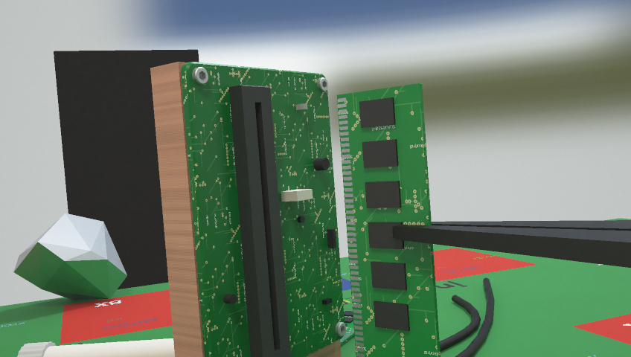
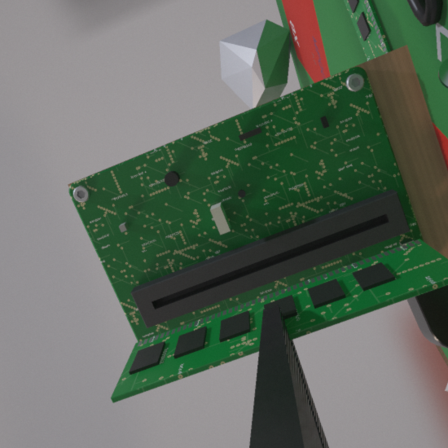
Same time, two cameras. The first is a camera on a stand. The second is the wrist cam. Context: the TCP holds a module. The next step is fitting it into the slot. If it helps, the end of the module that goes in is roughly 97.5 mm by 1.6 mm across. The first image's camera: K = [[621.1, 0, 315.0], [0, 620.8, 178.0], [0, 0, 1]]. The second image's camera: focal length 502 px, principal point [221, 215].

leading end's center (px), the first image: [347, 230]
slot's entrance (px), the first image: [267, 227]
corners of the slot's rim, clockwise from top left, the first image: [255, 103], [261, 104], [280, 347], [274, 350]
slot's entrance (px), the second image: [267, 263]
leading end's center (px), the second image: [273, 294]
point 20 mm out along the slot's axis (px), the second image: [270, 279]
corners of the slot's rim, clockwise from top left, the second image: [152, 301], [384, 214], [387, 222], [156, 308]
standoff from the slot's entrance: 38 mm
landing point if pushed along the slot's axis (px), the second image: [267, 260]
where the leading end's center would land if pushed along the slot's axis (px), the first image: [269, 228]
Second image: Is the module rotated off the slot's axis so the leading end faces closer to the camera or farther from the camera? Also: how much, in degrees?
0°
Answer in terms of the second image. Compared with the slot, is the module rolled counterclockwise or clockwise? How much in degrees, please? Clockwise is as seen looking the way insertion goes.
0°
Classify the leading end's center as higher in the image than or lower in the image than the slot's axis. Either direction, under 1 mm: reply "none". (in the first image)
none
